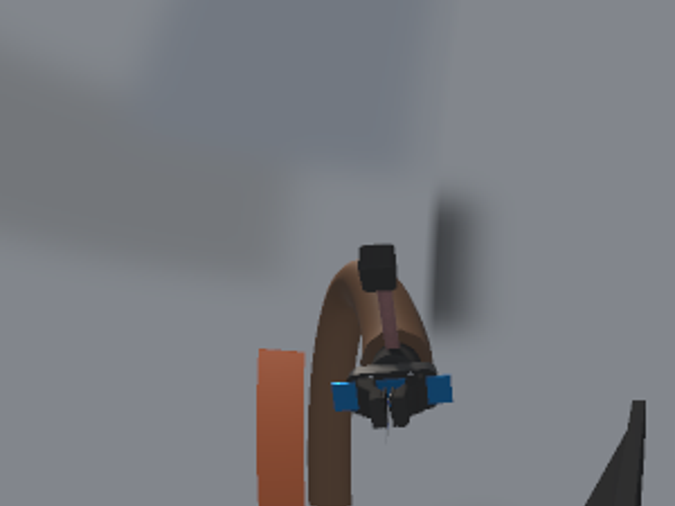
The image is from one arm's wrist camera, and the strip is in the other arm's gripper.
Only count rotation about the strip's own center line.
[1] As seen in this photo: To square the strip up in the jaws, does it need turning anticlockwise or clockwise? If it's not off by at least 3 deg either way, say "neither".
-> anticlockwise
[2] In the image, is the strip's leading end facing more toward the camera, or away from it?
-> toward
